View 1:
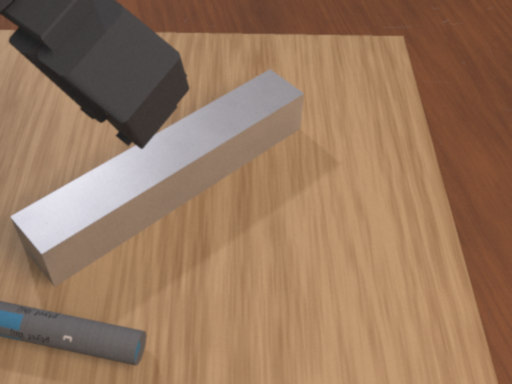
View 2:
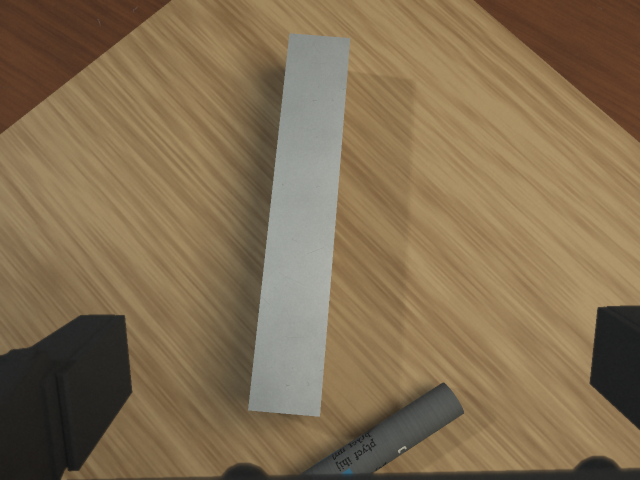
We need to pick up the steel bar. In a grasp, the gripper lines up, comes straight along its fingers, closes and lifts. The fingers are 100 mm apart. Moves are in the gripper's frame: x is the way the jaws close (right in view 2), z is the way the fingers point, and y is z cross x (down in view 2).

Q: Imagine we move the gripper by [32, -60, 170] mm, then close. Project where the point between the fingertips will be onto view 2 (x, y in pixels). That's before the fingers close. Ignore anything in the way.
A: [393, 99]

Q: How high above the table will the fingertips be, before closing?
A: 12 mm

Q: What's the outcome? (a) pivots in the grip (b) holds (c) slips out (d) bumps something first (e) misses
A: d

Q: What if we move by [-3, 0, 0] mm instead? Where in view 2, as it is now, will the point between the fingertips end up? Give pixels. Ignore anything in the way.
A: [349, 349]

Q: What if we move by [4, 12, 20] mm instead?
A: [371, 360]
